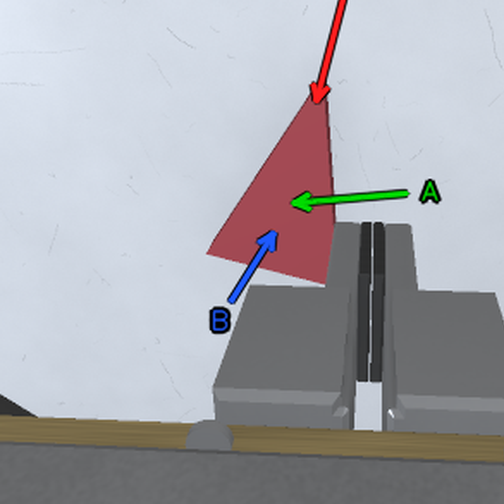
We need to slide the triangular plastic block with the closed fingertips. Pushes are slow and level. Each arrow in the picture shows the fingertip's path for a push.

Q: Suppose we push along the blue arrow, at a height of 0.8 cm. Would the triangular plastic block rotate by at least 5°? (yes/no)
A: no
